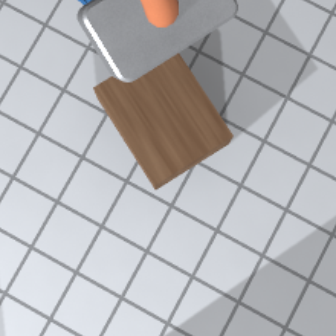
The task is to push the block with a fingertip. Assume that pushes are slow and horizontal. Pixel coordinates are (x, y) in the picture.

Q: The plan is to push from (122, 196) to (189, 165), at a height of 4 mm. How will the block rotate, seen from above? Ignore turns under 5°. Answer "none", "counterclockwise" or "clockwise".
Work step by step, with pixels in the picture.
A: In the picture, it goes mostly right.
The center of mass is at (162, 116).
The push's line passes below the center of mass.
Pushing right, below the center of mass, turns it counterclockwise.
Answer: counterclockwise
